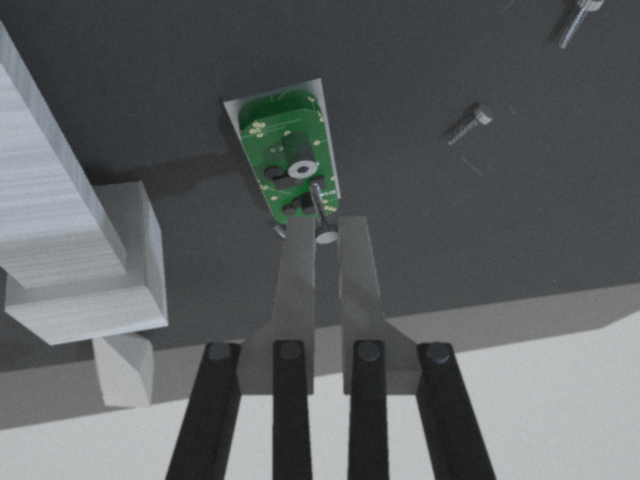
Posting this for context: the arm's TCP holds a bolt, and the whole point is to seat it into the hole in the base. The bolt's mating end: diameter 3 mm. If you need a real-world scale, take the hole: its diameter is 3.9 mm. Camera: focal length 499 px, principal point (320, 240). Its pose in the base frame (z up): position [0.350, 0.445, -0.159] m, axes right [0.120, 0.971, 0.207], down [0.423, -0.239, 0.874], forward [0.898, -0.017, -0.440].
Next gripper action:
Shift the bolt 2 mm to the left. Then push it straight in.

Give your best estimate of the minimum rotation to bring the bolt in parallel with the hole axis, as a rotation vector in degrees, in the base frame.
[1, -1, 0]

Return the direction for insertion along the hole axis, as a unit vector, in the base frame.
[0.00, 0.00, -1.00]

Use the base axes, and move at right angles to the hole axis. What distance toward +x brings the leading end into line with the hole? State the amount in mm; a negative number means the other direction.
0

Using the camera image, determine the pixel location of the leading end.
(314, 186)

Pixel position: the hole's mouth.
(302, 169)

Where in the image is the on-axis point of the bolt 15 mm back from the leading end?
(325, 228)

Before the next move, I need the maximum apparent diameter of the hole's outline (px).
13 px

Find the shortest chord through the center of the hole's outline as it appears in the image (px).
7 px

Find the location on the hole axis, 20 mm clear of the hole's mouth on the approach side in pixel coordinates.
(315, 225)

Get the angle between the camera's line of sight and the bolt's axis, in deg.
59°

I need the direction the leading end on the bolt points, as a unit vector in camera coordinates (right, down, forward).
[-0.23, -0.88, 0.43]

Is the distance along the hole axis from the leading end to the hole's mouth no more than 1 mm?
No

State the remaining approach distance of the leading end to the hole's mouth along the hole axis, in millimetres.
7 mm

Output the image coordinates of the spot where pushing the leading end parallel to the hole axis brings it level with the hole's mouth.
(309, 168)

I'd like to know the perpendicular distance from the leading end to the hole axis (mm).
2 mm
